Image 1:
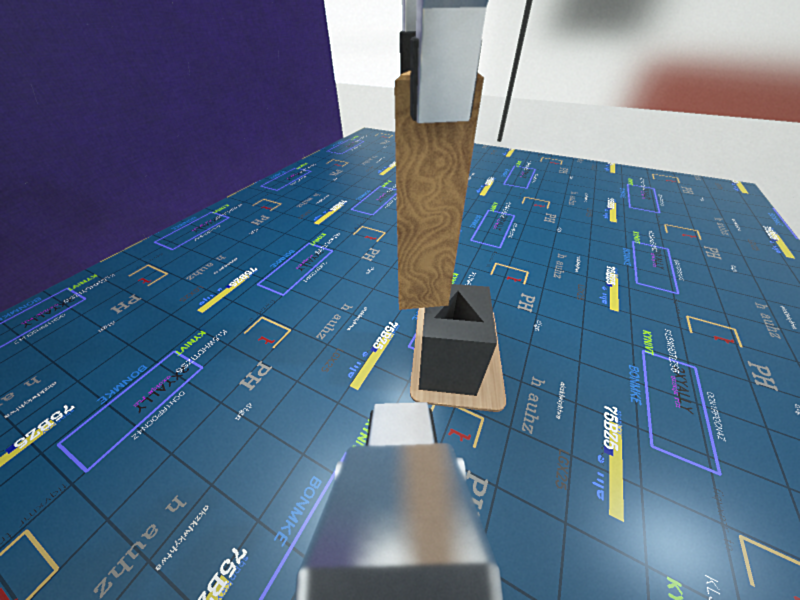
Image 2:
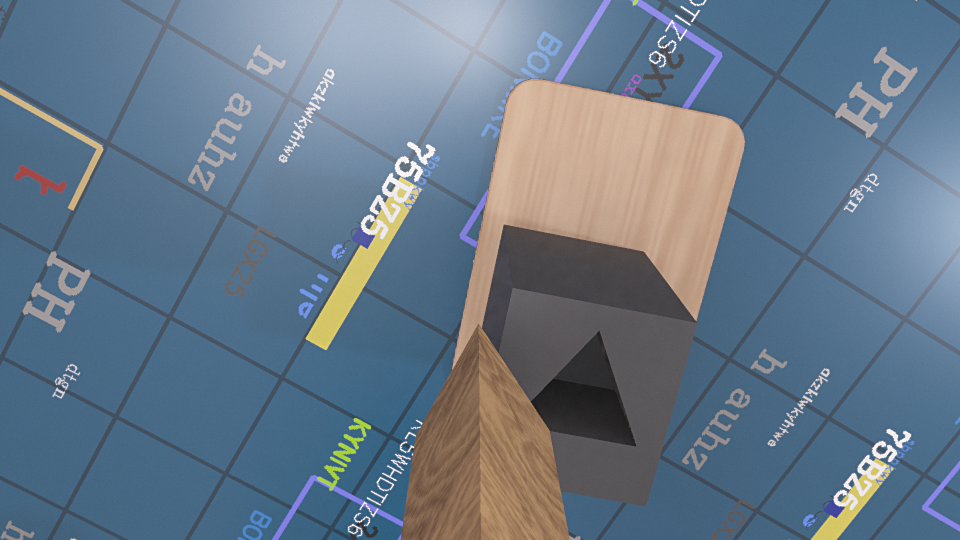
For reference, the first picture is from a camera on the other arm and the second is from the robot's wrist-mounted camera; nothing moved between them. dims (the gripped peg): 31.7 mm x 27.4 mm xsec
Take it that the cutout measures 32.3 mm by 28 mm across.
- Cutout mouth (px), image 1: [458, 309]
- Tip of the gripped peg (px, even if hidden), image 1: [421, 298]
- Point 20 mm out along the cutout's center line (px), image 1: [462, 287]
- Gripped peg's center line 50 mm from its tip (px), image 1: [425, 233]
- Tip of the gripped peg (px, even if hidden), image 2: [481, 395]
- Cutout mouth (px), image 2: [581, 401]
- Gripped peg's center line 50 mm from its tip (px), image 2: [483, 507]
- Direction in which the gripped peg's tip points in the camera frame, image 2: [0.00, -0.27, 0.96]
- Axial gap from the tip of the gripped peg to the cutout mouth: 8 mm
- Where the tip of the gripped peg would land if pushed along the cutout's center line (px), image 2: [481, 382]
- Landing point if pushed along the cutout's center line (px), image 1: [420, 306]
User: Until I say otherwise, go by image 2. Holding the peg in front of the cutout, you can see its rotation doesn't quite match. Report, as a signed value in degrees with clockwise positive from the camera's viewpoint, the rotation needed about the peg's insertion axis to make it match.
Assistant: +13 degrees
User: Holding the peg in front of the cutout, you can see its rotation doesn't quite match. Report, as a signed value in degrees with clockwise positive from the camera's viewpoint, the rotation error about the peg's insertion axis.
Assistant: -13 degrees
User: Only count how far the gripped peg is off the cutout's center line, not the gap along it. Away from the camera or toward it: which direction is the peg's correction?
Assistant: Away from the camera.
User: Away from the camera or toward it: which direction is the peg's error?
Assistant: Toward the camera.
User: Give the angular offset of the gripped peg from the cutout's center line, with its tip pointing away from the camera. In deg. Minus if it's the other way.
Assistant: 0
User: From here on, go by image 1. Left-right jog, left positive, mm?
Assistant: -25 mm
